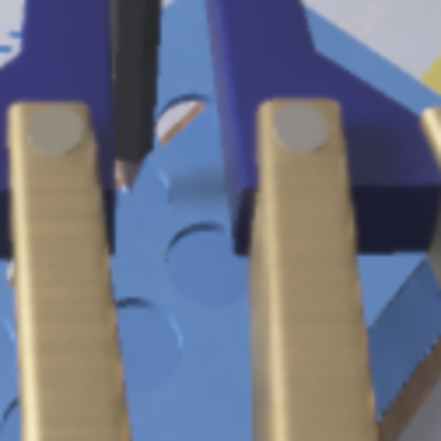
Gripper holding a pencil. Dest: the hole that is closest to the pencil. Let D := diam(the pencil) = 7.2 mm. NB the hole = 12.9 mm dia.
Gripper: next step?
It's lined up and straight, so guide it straight in.
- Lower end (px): (127, 193)
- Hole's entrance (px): (128, 193)
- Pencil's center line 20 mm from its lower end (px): (131, 105)
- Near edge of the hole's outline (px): (126, 233)
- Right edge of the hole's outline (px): (171, 195)
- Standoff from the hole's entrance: 0.2 mm
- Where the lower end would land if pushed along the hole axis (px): (127, 193)
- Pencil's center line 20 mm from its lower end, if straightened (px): (131, 105)
